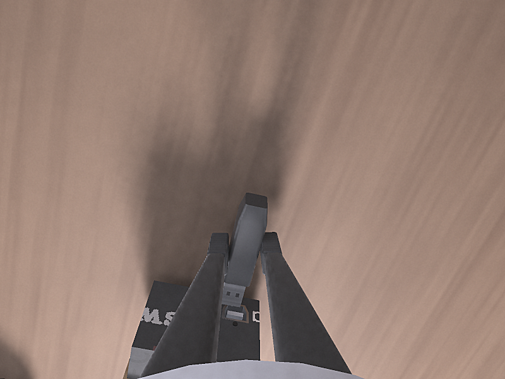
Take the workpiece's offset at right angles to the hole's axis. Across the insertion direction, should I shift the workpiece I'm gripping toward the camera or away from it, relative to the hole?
I should shift it toward the camera.
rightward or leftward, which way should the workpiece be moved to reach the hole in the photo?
rightward
